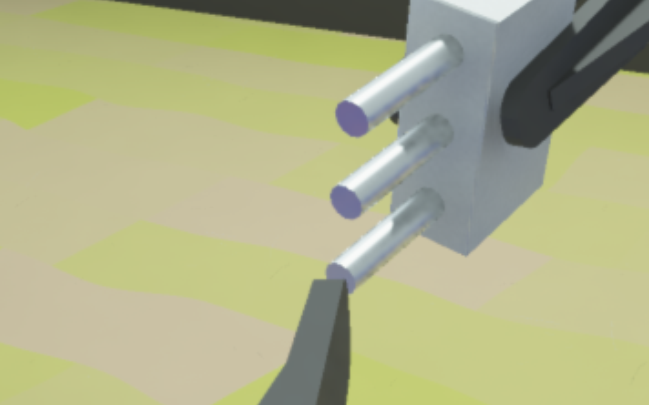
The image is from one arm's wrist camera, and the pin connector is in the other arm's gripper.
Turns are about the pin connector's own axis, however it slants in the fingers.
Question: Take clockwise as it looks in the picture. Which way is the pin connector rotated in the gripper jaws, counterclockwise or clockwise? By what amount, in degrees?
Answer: Clockwise, 14°
